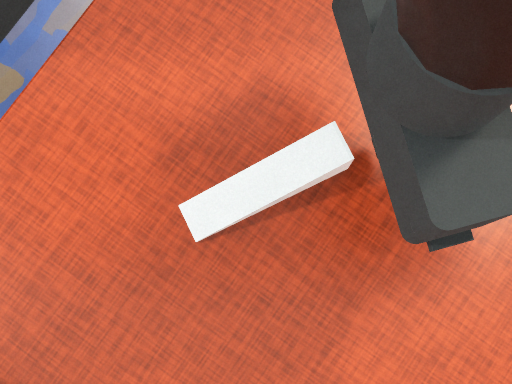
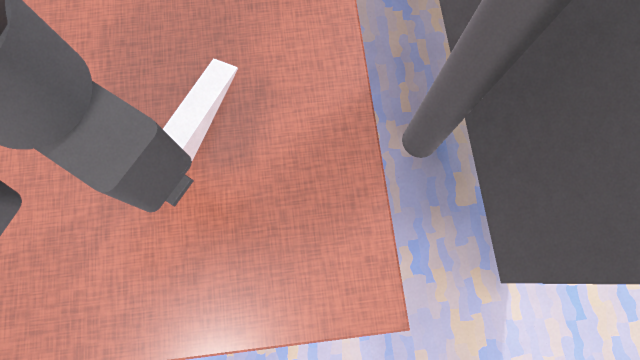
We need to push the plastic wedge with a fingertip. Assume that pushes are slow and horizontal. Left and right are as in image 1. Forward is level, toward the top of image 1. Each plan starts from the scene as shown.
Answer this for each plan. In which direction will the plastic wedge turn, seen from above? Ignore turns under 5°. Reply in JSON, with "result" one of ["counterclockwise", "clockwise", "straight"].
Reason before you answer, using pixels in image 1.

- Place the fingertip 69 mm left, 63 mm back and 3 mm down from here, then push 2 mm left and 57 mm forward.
Center of mass: (284, 174)
Path: (257, 259) to (254, 159)
Looking along the push, its line passes 17 mm left of the center of mass.
Pushing on the left turns it clockwise.
Answer: {"result": "clockwise"}

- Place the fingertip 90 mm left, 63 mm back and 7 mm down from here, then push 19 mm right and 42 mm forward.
Center of mass: (284, 174)
Path: (219, 260) to (253, 187)
Looking along the push, its line passes 14 mm left of the center of mass.
Pushing on the left turns it clockwise.
Answer: {"result": "clockwise"}

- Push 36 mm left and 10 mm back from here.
Center of mass: (284, 174)
Path: (379, 147) to (315, 164)
The line of the push goes through the center of mass.
That leaves almost no lever to turn it.
Answer: {"result": "straight"}
